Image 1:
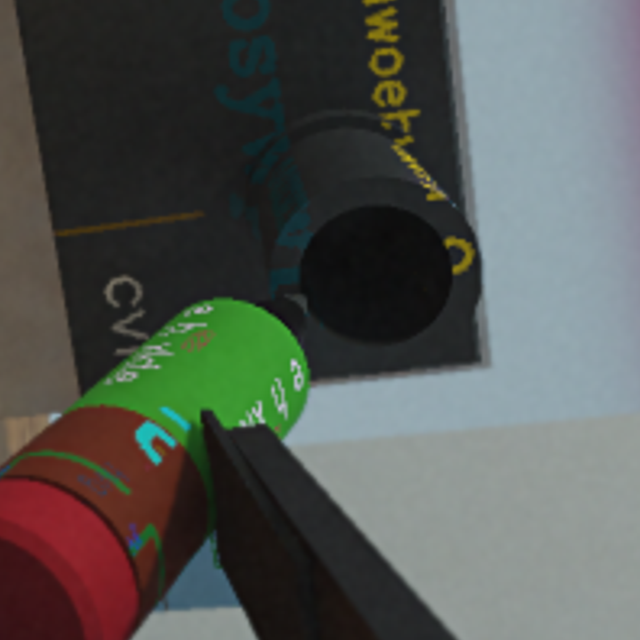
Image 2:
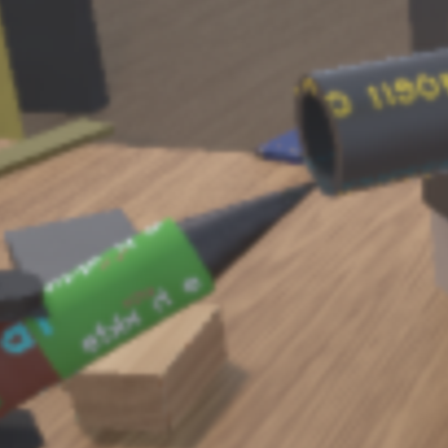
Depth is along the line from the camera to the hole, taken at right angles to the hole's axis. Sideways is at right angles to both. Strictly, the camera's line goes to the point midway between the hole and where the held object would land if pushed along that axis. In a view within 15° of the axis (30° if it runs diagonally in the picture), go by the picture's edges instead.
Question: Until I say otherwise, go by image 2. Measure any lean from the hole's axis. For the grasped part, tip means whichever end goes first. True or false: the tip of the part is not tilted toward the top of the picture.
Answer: False
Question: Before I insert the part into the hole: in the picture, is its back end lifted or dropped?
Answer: Dropped
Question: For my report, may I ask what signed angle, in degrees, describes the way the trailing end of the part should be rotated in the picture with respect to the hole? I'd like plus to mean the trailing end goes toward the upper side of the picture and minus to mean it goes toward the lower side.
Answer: +18°
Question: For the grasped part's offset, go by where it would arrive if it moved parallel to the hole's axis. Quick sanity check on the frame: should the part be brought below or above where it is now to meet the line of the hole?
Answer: Above
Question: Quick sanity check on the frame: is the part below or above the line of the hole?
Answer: Below
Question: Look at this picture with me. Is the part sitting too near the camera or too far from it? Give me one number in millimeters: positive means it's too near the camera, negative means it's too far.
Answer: -2.2 mm
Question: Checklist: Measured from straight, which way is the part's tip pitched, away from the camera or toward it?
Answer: The tip is pitched 7° toward the camera.
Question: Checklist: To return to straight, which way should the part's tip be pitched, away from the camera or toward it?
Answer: The tip should be pitched 7° away from the camera.
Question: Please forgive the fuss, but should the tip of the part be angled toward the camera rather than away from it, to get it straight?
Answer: No
